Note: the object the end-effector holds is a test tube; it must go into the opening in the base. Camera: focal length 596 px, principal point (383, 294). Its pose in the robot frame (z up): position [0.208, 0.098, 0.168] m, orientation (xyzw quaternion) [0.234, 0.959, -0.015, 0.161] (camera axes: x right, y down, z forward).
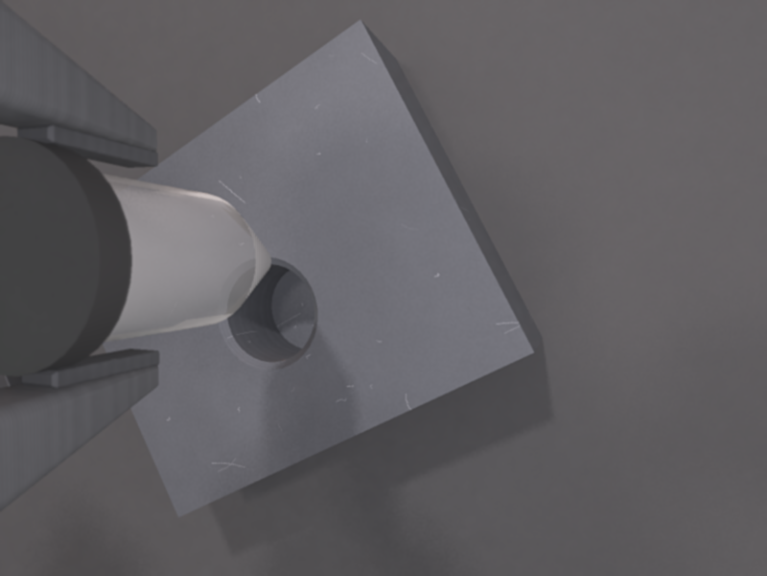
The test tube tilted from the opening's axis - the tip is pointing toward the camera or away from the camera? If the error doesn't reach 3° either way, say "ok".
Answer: ok
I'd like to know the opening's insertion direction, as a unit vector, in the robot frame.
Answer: [0.00, 0.00, -1.00]
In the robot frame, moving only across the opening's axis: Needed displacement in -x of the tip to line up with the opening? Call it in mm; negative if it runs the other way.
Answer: -17.0
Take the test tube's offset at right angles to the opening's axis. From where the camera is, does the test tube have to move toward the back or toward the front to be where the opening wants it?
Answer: back
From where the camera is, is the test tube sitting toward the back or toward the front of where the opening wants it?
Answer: front
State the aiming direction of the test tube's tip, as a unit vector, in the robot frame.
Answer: [0.00, 0.00, -1.00]
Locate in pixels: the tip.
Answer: (258, 260)
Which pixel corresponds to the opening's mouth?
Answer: (266, 313)
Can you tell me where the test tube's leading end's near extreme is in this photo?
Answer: (271, 259)
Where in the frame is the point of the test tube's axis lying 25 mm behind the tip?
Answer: (186, 259)
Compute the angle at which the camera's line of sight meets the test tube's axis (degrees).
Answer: 30
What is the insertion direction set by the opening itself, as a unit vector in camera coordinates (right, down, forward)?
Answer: [0.32, -0.05, 0.95]
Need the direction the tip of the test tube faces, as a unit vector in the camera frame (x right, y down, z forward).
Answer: [0.32, -0.05, 0.95]
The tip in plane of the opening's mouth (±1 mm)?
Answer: no
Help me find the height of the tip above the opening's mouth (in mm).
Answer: 24.0
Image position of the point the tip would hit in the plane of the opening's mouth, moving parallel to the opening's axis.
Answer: (307, 261)
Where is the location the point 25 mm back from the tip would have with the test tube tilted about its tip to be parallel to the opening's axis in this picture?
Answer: (186, 259)
